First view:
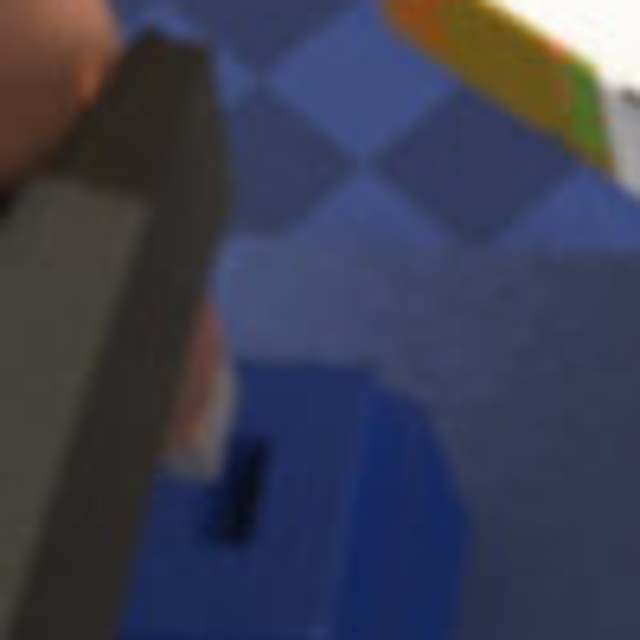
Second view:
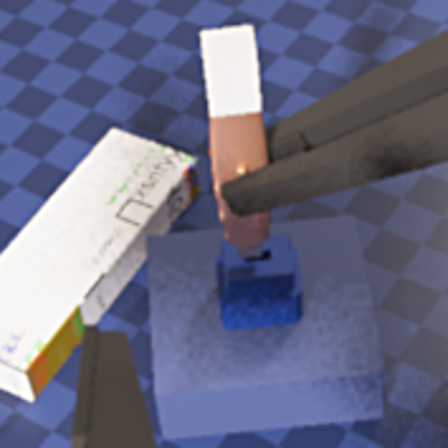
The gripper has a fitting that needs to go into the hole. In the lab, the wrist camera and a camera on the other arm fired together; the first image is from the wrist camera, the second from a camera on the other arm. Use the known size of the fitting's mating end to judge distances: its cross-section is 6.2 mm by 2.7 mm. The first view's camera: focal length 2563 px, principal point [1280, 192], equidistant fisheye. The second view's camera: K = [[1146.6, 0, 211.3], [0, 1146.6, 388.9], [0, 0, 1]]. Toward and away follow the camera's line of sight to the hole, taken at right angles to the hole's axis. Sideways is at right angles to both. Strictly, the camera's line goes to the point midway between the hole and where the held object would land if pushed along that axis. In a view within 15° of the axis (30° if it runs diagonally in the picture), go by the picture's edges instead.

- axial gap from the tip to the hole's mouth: 2.6 mm
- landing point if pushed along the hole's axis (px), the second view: [250, 260]

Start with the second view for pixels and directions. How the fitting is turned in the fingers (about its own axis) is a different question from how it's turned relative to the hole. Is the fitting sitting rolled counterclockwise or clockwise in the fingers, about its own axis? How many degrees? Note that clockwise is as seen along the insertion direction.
0°

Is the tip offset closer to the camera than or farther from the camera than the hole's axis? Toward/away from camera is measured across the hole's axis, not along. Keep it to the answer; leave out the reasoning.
closer

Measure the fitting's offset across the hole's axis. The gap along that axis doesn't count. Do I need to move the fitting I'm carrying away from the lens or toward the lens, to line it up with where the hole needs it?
I need to move it away from the lens.
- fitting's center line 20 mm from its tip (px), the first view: [102, 208]
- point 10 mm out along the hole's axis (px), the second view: [256, 228]
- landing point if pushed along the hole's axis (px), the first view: [217, 457]
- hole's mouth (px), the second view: [257, 255]
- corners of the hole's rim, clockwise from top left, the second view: [243, 252], [270, 249], [271, 259], [244, 262]

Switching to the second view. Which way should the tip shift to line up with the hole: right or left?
right

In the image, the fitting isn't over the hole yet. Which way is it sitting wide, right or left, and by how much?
Left, 1.9 mm
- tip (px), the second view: [249, 253]

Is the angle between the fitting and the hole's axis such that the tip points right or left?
right

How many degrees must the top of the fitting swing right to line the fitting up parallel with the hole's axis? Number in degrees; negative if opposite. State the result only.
+2
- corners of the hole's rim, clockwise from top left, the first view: [217, 435], [273, 438], [250, 547], [193, 543]
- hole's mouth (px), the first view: [233, 490]
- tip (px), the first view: [205, 433]
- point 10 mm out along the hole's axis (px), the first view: [183, 393]
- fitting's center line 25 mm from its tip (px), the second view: [242, 180]
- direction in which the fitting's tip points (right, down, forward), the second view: [0.10, 0.58, 0.81]
